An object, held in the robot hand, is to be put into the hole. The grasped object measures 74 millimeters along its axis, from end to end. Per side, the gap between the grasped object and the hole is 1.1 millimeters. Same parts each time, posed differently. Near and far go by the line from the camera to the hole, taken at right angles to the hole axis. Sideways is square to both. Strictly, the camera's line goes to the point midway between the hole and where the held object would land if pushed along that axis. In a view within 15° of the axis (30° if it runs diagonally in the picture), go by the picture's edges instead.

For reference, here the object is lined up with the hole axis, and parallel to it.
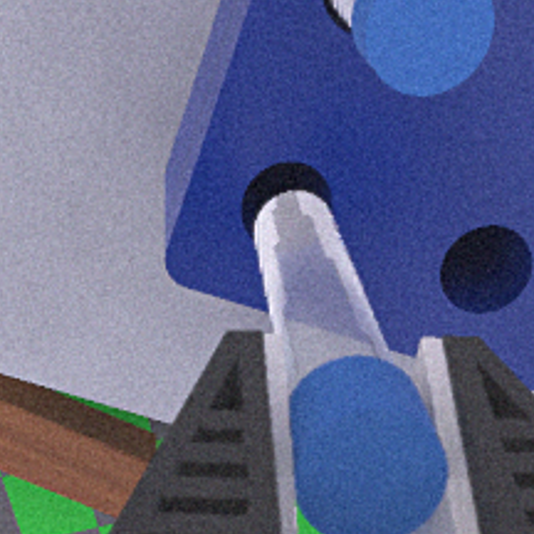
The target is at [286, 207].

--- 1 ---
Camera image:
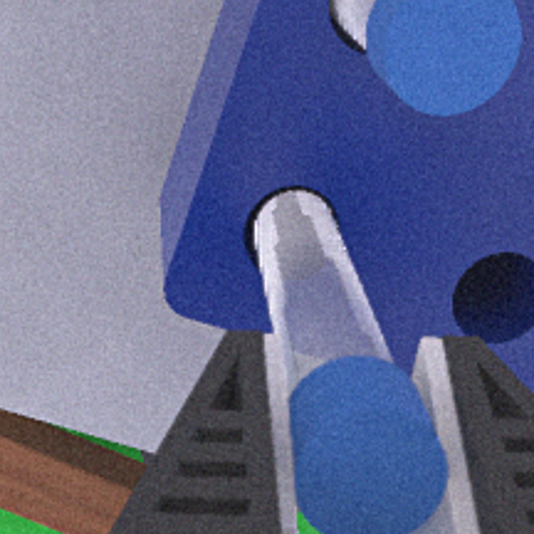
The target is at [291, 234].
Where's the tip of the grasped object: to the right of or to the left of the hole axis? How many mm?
Right, 0.4 mm
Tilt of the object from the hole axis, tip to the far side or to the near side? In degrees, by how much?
Near side, 1 degree
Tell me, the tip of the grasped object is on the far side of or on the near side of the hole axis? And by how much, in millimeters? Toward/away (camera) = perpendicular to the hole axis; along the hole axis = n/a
Near side, 0.7 mm
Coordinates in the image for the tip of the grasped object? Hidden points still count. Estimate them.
[293, 228]
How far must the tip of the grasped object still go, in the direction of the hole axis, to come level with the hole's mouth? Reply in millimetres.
0.4 mm

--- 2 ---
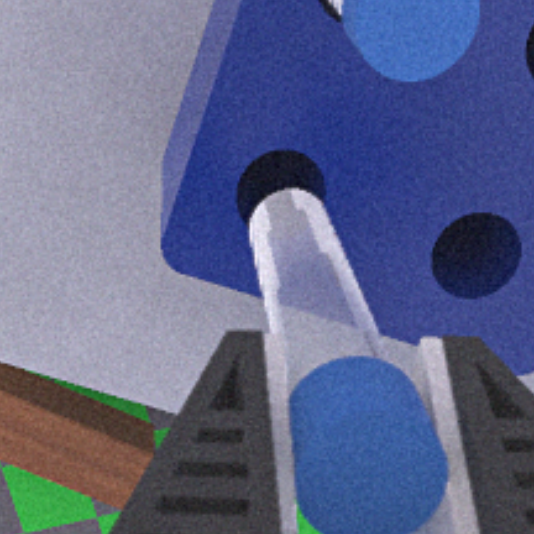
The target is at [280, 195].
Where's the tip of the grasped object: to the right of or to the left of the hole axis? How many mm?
Left, 0.1 mm
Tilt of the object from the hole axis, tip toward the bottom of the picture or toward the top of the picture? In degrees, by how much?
0 degrees
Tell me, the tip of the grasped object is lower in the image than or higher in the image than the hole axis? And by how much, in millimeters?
Lower, 0.4 mm
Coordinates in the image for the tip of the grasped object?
[288, 227]
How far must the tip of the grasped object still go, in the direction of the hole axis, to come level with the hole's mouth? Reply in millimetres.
Hard to tell from nearly end-on: roughly 1 to 21 mm. A side view would settle it.

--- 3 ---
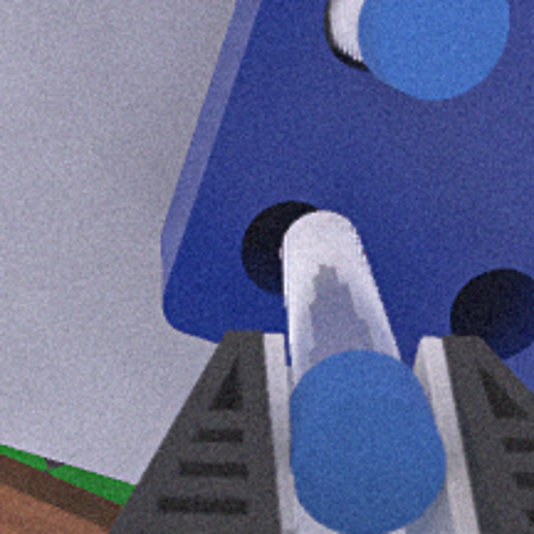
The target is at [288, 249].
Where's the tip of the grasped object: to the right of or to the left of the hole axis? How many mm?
Right, 4.0 mm
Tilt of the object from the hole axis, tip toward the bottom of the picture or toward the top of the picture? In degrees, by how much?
Up, 3 degrees
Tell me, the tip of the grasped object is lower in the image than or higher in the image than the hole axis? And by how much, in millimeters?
Higher, 0.2 mm
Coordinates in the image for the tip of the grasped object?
[320, 249]
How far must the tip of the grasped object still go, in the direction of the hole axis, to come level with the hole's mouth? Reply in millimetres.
Hard to tell from nearly end-on: roughly 0 to 6 mm. A side view would settle it.

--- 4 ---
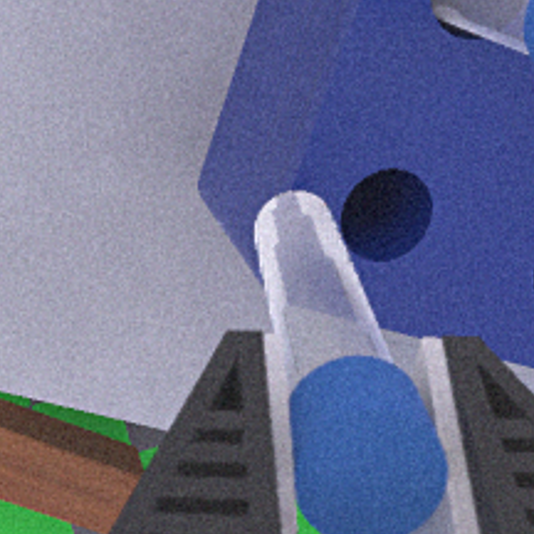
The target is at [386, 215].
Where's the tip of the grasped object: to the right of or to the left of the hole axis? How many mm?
Left, 13.8 mm
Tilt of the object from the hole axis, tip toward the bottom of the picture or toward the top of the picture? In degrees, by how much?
0 degrees
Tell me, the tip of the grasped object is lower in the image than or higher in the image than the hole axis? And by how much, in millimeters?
Lower, 0.1 mm
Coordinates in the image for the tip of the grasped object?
[293, 228]
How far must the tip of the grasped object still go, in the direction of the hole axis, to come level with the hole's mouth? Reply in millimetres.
4.9 mm

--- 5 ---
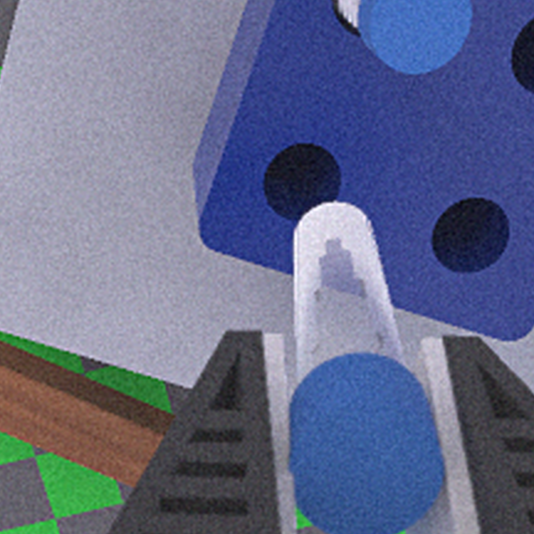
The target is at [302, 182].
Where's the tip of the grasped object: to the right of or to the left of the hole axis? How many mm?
Left, 0.6 mm
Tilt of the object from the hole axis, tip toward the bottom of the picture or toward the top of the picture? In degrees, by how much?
0 degrees
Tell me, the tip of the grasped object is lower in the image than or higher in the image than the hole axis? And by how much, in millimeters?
Higher, 2.3 mm
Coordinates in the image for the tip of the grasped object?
[332, 240]
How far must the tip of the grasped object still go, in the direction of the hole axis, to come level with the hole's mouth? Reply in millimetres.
Hard to tell from nearly end-on: roughly 30 to 53 mm. A side view would settle it.
